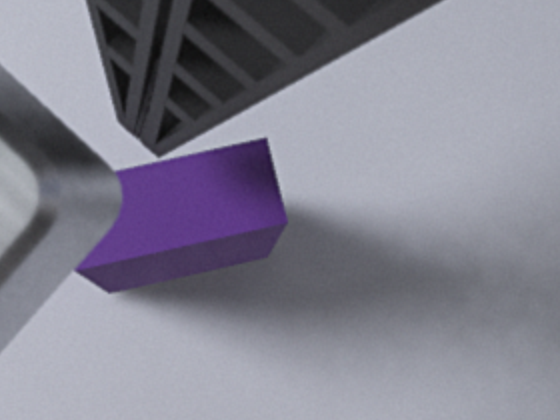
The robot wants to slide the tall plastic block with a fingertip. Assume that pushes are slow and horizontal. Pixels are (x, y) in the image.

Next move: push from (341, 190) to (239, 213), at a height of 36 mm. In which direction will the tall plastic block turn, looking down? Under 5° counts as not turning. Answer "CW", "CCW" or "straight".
straight
